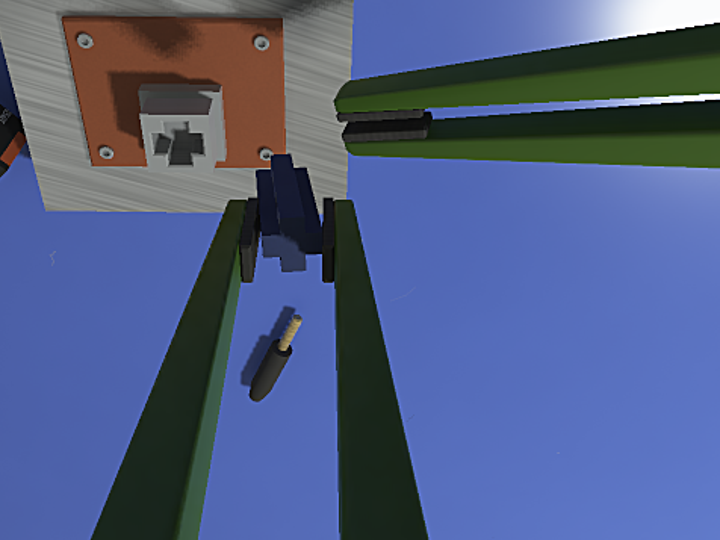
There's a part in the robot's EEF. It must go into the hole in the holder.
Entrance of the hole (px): (177, 144)
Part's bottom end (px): (281, 178)
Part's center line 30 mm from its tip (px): (291, 238)
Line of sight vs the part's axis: 23 degrees
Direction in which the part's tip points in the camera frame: [-0.12, -0.43, 0.89]
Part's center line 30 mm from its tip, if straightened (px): (273, 261)
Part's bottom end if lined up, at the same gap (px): (158, 202)

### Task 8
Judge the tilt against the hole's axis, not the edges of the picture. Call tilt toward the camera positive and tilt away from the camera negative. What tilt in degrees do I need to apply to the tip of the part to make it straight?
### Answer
+12°

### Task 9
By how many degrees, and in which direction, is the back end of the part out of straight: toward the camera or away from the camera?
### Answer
12°, toward the camera

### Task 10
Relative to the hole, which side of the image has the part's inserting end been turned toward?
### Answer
Left

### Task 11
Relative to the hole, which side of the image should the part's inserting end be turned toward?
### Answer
Right

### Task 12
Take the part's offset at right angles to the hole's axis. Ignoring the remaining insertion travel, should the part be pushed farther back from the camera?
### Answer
Yes.

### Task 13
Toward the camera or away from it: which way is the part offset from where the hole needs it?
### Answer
Toward
